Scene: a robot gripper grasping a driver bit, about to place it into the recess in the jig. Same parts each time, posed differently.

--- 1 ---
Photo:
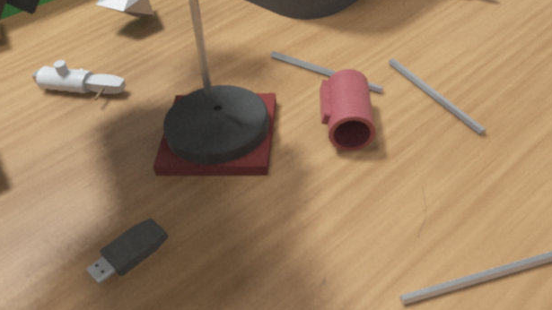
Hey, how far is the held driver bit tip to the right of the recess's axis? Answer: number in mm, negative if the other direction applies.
-2.3

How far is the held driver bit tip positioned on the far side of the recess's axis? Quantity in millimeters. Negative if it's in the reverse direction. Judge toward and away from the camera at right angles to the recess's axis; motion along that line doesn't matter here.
0.7
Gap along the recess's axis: 7.5 mm

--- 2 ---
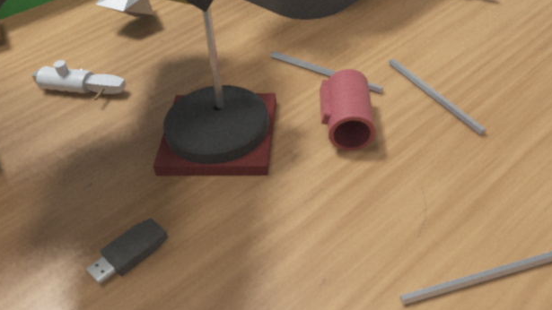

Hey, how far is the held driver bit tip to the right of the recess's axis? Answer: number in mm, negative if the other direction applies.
1.3

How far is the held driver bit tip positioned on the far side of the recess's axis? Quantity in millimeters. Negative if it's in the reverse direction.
0.1
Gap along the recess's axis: 0.4 mm

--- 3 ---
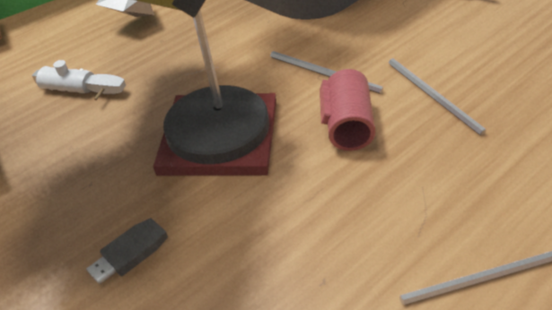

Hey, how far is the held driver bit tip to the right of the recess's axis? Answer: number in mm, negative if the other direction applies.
0.8

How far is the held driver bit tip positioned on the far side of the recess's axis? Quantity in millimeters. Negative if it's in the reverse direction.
-1.0
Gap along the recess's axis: 1.3 mm
